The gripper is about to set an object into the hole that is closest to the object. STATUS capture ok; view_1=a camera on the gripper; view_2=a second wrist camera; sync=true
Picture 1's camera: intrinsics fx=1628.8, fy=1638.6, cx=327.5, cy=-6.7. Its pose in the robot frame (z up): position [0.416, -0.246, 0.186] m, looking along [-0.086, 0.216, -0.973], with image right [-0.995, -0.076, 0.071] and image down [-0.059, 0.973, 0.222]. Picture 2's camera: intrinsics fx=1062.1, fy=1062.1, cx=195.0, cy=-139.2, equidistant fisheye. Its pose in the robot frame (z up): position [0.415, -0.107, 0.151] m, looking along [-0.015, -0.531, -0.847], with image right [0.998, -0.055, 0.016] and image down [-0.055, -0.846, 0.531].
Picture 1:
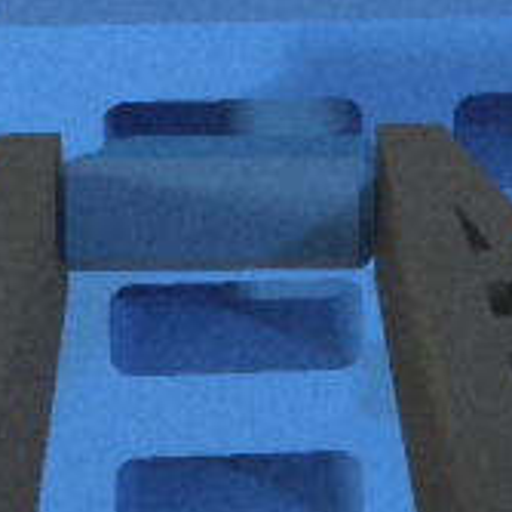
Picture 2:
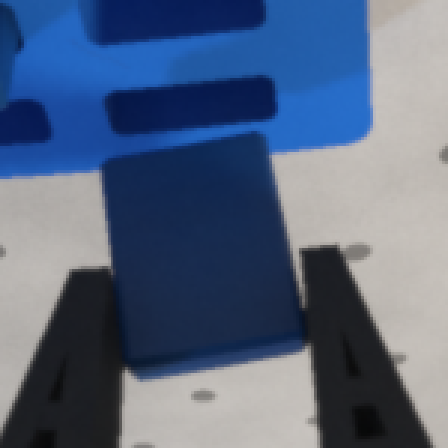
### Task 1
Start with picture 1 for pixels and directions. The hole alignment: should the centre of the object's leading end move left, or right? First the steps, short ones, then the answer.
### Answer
Leading end at (247,179), hole at (233,148)
Gap along the axis ≈ 8.1 mm
Pushed straight in, it lands at (245,147)
Its miss has a component of 11.9 px right
Scale that way ≈ 11.99 px/mm
Offset = 11.9 / 11.99 = 1.0 mm
So: left

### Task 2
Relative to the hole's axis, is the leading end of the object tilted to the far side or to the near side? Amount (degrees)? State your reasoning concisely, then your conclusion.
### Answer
Leading end at (247,179)
20 mm back along its center line: (222,205)
If it were straight, that would be at (254,279)
The difference has a component of 72.0 px to the near side
At about 14.21 px/mm, that's 72.0 / 14.21 = 5.1 mm
Its rear end leans asin(5.1 / 20) = 15° that way, so its leading end points to the far side
So: 15 degrees to the far side

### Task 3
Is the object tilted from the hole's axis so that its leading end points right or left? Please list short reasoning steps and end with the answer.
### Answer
Leading end at (247,179)
20 mm back along its center line: (222,205)
If it were straight, that would be at (254,279)
The difference has a component of 28.0 px left
At about 15.05 px/mm, that's 28.0 / 15.05 = 1.9 mm
Its rear end leans asin(1.9 / 20) = 5° that way, so its leading end points right
So: right

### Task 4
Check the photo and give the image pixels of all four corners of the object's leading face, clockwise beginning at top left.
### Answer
(131,147), (364,146), (364,211), (132,212)

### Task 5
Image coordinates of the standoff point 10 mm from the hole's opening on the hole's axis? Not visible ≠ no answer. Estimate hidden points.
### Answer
(235,188)

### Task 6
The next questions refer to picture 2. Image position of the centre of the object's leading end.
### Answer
(183,155)

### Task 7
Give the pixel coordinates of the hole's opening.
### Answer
(190,106)

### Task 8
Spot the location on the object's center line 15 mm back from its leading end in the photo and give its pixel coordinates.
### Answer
(202,267)

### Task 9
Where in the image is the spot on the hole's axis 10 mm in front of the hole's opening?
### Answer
(192,165)

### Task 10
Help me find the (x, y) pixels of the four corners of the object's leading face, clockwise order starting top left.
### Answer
(105,159), (256,131), (259,150), (113,177)

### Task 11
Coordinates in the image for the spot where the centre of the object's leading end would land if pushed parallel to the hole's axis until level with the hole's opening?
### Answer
(183,107)

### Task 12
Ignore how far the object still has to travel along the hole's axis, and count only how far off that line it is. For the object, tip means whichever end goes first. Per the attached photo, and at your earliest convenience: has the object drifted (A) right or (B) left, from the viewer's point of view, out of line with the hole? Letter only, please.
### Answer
B

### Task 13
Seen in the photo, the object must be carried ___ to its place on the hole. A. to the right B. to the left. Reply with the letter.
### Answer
A
